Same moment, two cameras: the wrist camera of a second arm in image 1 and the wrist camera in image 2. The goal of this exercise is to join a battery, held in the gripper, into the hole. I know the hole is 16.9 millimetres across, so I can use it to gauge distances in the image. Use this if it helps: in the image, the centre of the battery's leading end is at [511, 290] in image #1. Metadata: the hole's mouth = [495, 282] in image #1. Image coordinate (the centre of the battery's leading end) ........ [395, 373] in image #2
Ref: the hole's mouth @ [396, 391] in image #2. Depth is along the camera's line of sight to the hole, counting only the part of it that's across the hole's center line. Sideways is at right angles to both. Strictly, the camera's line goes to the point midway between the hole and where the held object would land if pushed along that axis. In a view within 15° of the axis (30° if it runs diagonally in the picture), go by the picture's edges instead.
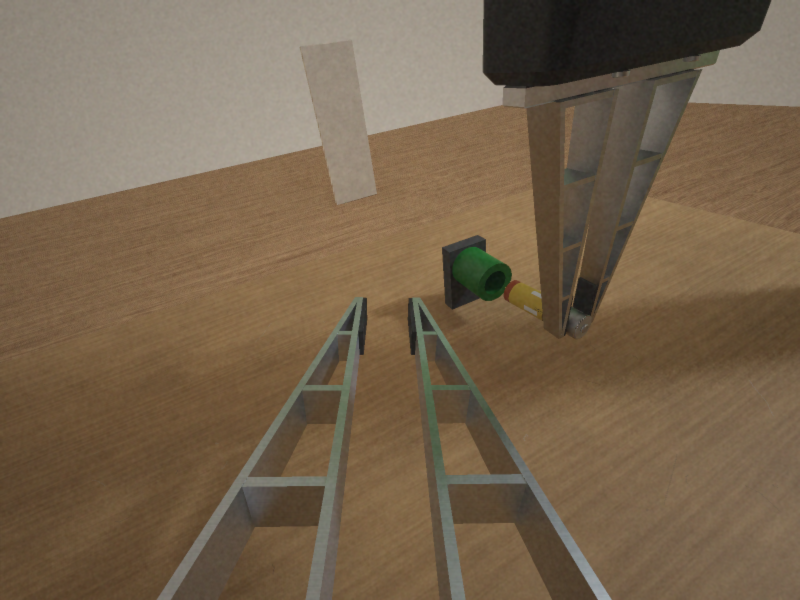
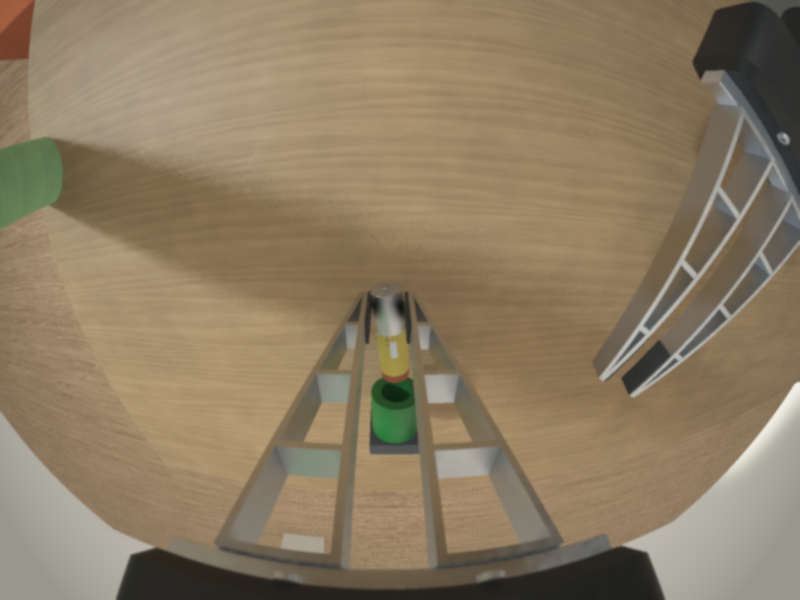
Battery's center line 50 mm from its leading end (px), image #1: [583, 327]
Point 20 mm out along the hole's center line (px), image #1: [515, 296]
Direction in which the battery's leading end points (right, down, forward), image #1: [-0.52, -0.43, 0.74]
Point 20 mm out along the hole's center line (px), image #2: [396, 364]
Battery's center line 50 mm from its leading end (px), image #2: [386, 288]
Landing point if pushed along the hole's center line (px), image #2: [395, 393]
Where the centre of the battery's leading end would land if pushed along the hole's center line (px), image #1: [495, 280]
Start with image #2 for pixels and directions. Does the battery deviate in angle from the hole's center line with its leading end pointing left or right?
Right
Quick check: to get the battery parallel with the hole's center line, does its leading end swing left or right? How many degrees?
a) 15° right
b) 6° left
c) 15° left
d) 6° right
b
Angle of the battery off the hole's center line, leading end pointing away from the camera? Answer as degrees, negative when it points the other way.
+1
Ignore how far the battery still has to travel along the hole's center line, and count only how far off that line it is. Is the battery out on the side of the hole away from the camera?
No
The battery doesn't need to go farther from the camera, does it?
Yes, it does.
